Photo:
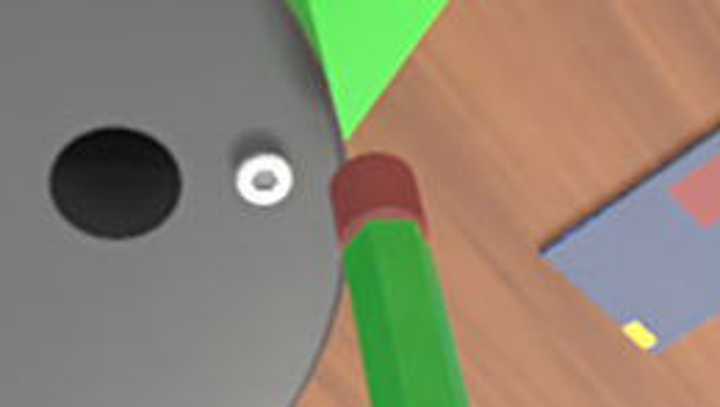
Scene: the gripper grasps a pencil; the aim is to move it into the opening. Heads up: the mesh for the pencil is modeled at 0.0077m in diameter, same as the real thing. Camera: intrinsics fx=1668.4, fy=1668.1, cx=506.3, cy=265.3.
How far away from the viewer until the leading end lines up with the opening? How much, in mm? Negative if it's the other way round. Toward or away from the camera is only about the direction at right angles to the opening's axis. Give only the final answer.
0.4

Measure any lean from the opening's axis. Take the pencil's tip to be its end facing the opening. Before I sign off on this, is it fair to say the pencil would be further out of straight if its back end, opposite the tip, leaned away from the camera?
Yes

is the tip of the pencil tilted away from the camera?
no

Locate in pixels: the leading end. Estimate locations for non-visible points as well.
[370, 179]

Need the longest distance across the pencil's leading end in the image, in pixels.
65 px

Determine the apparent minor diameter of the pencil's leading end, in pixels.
49 px

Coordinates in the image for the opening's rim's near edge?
[105, 126]

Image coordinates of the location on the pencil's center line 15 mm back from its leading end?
[396, 296]

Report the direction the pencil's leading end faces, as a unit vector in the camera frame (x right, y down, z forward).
[-0.20, -0.67, 0.72]

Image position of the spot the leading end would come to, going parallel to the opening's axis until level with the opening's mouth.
[362, 149]

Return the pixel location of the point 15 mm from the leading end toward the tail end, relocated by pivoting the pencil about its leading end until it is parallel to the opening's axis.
[394, 268]

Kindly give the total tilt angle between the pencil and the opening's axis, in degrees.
11°
